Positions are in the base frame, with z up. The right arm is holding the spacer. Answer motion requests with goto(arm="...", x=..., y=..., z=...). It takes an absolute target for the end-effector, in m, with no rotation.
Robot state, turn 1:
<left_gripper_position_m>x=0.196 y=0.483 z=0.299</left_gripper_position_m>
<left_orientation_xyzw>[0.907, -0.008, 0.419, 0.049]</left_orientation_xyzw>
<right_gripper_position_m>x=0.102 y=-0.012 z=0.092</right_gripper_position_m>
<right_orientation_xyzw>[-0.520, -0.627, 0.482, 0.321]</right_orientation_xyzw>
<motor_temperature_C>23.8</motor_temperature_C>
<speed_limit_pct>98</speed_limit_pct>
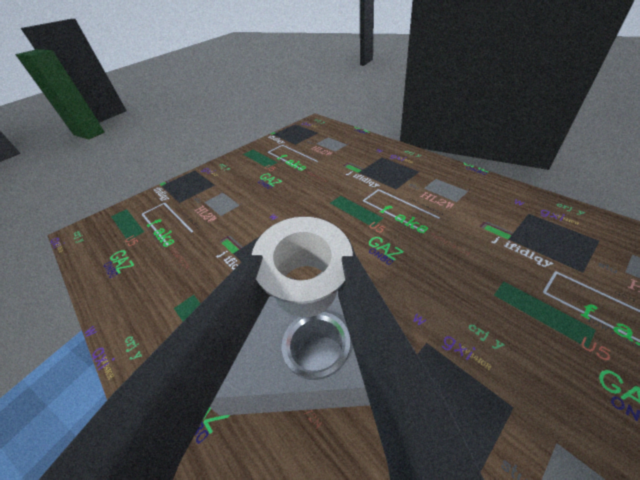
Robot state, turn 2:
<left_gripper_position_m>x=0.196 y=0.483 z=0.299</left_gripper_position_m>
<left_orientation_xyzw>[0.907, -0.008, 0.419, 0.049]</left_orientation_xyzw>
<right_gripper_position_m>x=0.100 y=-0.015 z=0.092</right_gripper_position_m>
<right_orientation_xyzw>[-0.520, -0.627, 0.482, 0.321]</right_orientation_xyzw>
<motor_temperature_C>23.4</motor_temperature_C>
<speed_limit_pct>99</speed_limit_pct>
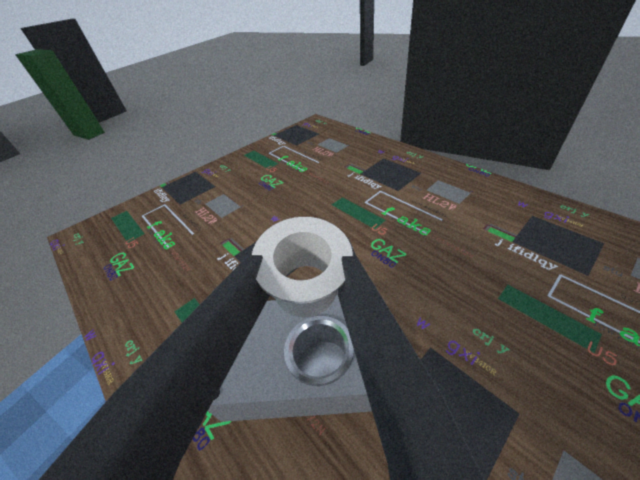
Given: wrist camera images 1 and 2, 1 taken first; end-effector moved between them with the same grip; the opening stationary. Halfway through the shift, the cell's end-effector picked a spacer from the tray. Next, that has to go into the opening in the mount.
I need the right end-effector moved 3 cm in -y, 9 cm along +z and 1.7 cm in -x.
goto(arm="right", x=0.083, y=-0.045, z=0.182)
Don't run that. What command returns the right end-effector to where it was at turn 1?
goto(arm="right", x=0.102, y=-0.012, z=0.092)
